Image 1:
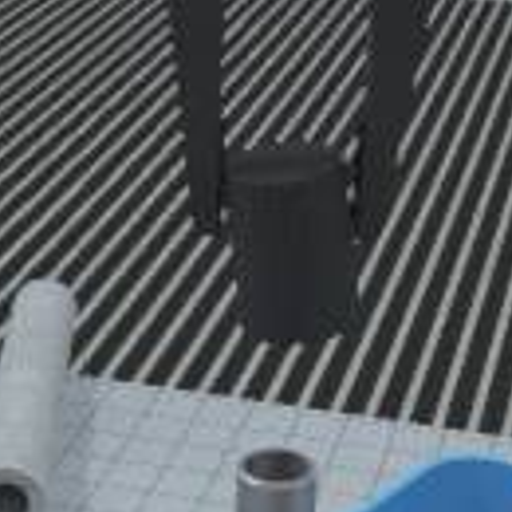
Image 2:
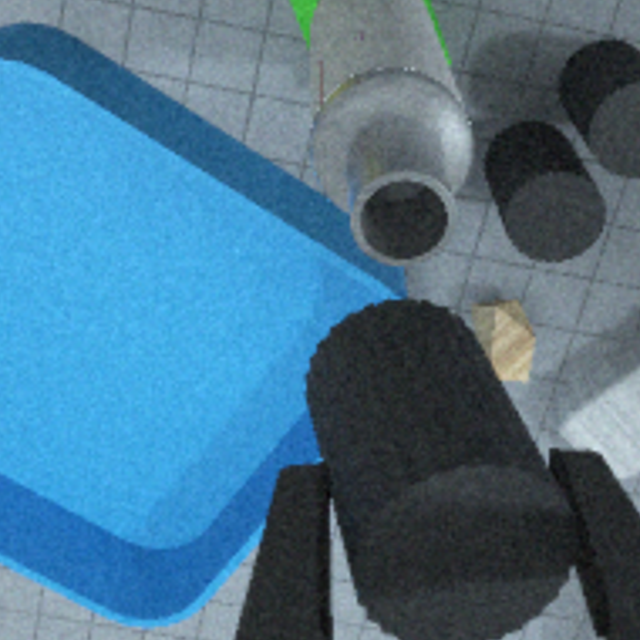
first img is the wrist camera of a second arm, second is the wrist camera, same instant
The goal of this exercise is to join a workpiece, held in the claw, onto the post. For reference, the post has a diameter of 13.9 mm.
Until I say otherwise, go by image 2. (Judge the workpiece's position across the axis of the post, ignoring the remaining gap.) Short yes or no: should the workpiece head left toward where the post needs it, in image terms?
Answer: No
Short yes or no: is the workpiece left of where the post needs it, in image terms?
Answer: Yes
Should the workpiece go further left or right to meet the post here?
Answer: right
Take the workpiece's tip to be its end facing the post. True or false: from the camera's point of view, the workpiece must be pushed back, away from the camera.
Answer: False
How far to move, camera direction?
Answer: 7 mm toward the camera.
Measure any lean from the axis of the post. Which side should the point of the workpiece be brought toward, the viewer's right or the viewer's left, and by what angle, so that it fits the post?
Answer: The viewer's right, 9°
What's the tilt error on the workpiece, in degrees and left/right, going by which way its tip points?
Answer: 9° left
